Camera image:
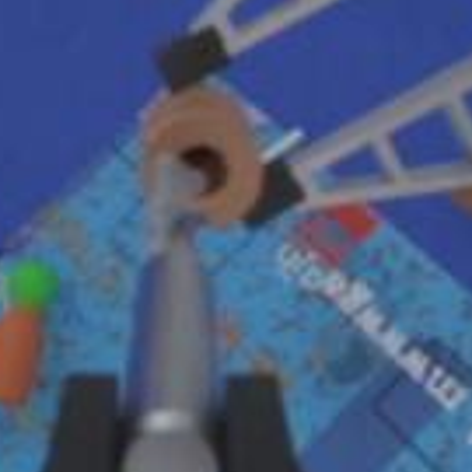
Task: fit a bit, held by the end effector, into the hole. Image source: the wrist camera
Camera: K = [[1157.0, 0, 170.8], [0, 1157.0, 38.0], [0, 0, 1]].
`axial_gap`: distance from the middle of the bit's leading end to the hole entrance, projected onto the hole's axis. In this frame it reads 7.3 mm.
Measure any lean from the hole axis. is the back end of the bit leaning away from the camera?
no
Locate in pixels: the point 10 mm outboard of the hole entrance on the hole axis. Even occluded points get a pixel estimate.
(203, 187)
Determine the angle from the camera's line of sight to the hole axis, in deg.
16 degrees
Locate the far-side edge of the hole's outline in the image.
(204, 199)
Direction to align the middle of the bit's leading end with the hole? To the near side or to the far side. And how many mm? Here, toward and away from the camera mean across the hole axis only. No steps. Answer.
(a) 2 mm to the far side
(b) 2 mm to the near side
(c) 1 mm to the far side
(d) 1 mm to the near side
a
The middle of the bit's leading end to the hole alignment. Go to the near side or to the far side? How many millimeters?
Far side, 2 mm
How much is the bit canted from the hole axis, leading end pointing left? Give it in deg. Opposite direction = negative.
-2
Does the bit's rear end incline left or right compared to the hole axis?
Left
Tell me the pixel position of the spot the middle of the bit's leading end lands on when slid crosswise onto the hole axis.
(203, 183)
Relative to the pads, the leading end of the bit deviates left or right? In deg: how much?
Right, 1 degree
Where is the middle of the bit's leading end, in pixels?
(178, 174)
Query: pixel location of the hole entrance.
(201, 173)
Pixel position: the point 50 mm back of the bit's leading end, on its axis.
(176, 254)
